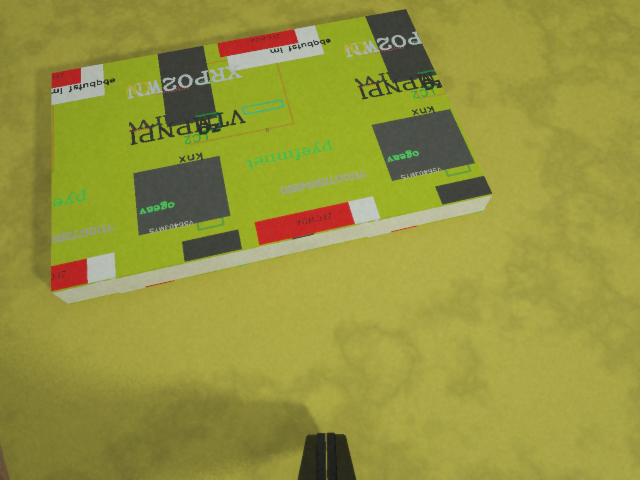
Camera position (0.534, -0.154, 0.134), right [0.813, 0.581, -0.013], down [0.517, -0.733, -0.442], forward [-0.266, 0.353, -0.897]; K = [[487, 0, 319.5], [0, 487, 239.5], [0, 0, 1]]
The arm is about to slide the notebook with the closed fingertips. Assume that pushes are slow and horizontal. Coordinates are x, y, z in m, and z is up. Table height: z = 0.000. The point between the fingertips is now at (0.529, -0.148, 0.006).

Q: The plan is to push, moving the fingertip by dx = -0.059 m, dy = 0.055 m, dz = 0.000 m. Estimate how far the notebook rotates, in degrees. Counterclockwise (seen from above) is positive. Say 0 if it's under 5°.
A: 0

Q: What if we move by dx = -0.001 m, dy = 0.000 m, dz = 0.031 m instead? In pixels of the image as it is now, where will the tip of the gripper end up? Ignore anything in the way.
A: (320, 429)
